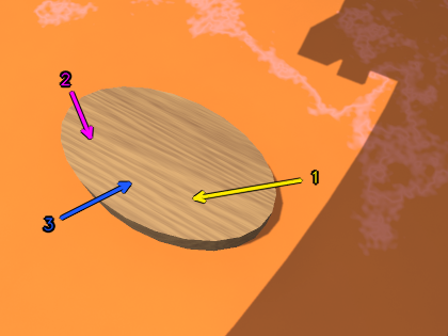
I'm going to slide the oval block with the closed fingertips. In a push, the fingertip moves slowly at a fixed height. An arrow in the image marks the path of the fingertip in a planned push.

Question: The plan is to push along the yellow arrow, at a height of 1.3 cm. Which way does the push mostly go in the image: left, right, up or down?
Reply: left

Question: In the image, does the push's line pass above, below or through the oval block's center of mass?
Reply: Below it

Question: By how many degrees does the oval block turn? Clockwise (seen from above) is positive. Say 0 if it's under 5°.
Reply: 24
